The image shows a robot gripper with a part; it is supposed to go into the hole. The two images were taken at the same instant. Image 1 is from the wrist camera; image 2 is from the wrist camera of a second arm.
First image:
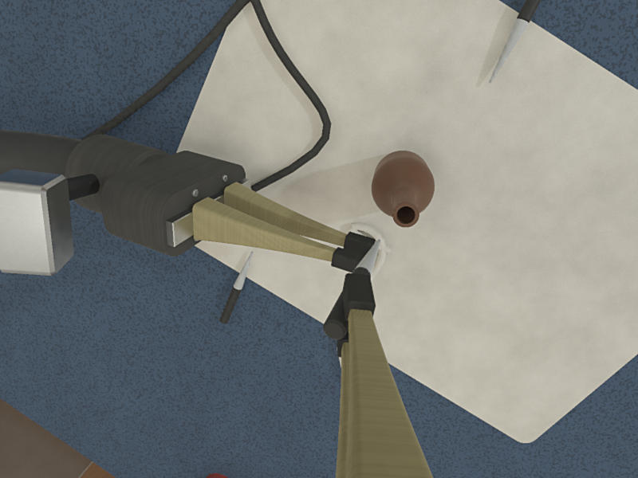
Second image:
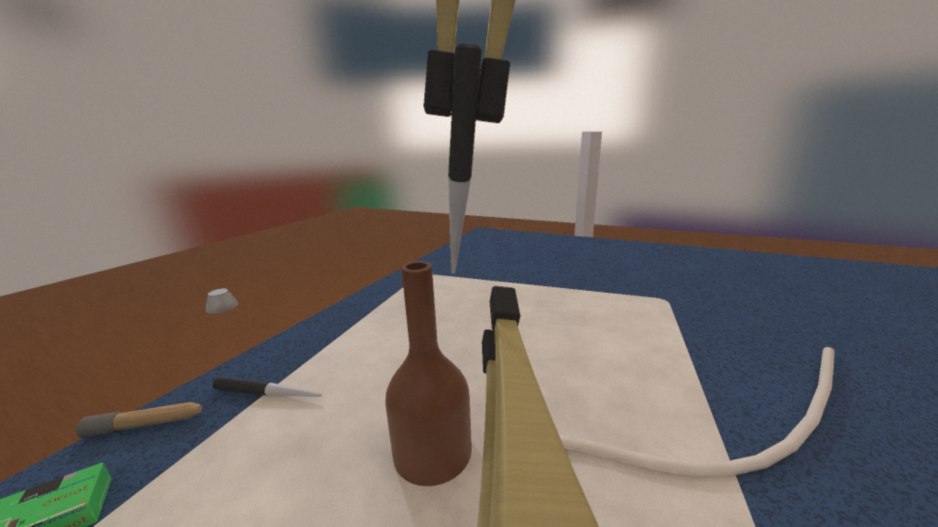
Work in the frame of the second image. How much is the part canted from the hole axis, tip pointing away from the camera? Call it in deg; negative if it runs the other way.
9
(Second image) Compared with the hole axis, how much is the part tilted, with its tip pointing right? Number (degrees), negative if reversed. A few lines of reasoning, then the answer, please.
Tip at (453, 272)
50 mm back along its center line: (461, 157)
If it were straight, that would be at (447, 155)
The difference has a component of 12.2 px right
At about 2.58 px/mm, that's 12.2 / 2.58 = 4.7 mm
Its back end leans asin(4.7 / 50) = 5° that way, so its tip points left
So: -5
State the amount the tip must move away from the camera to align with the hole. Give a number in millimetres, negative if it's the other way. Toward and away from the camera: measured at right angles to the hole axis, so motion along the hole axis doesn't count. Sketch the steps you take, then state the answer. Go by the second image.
The second image: tip at (453, 272), hole at (416, 266)
The first image: tip at (379, 240), hole at (405, 215)
Let g be the gap along the axis, d the offset away from the second image's camera, and s the offset to the right in the second image
s ≈ 16.4 mm
In the second image it looks -4.2 mm out along the axis: 0.94 g + 0.33 d - 0.02 s = -4.2
In the first image it looks -16.4 mm across the axis (right is positive): 0.97 d - 0.25 s = -16.4
Solving: g = 0.3 mm, d = -12.7 mm
So: 12.7
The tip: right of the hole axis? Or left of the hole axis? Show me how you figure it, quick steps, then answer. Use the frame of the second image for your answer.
Tip at (453, 272), hole at (416, 266)
Gap along the axis ≈ 0.3 mm
Pushed straight in, it lands at (453, 273)
Its miss has a component of 35.9 px right
Scale that way ≈ 2.19 px/mm
Offset = 35.9 / 2.19 = 16.4 mm
So: Right
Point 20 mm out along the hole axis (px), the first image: (407, 225)
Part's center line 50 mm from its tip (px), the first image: (357, 283)
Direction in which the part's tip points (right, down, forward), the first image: [0.33, -0.40, 0.86]
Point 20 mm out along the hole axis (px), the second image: (413, 224)
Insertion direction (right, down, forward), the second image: [0.03, 0.94, 0.34]
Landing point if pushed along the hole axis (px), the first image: (379, 240)
